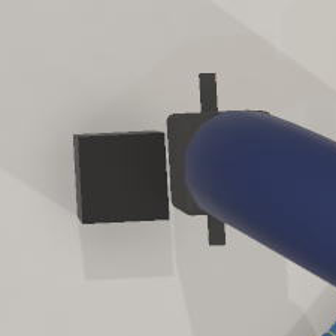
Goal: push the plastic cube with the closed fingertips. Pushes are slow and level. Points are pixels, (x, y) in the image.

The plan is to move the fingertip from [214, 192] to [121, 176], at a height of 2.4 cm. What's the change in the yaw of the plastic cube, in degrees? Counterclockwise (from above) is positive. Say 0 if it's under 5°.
0
